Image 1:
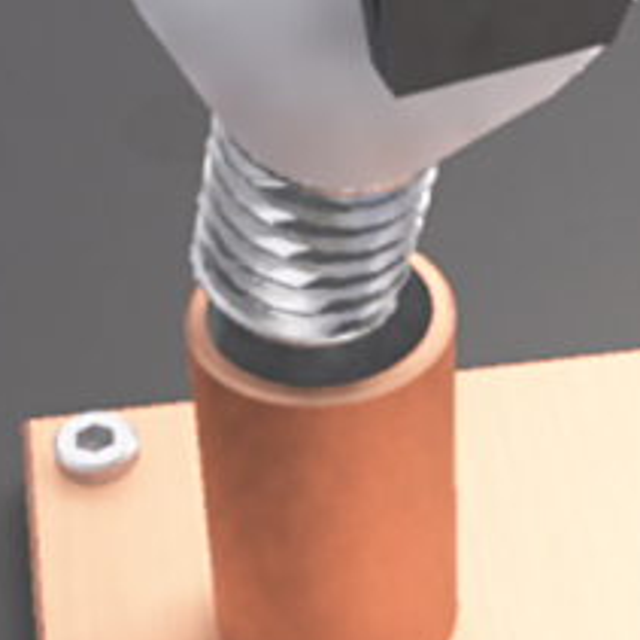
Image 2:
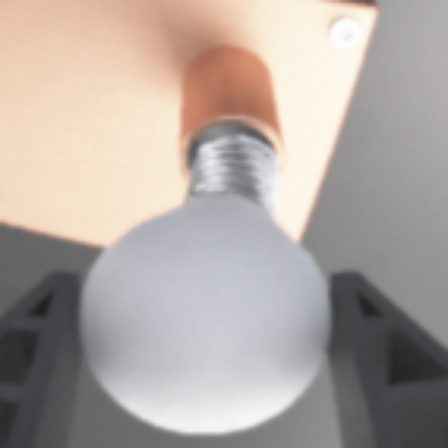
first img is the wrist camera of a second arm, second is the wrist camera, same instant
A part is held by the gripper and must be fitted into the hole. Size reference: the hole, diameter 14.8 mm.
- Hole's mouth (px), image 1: (319, 310)
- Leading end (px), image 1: (297, 272)
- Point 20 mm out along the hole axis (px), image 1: (304, 49)
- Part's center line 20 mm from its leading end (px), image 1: (348, 29)
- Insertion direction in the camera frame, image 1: [0.05, 0.68, 0.73]
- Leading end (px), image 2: (238, 164)
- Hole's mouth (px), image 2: (231, 160)
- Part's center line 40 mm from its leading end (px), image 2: (194, 365)
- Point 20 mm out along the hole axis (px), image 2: (236, 234)
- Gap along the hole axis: 2.8 mm
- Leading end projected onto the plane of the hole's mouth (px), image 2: (237, 155)
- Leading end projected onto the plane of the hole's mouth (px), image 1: (299, 305)
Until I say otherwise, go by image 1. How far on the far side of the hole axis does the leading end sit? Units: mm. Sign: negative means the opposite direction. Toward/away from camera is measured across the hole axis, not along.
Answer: 0.6
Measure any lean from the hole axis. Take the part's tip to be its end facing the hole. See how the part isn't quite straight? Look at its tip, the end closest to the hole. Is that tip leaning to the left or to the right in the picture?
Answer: Left
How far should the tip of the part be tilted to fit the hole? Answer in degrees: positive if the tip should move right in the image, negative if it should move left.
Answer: +11.1°
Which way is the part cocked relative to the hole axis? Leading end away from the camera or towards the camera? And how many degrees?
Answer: Away, 6.4 degrees
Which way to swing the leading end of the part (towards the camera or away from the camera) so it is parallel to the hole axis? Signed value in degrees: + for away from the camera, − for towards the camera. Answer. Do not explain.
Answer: -6.4
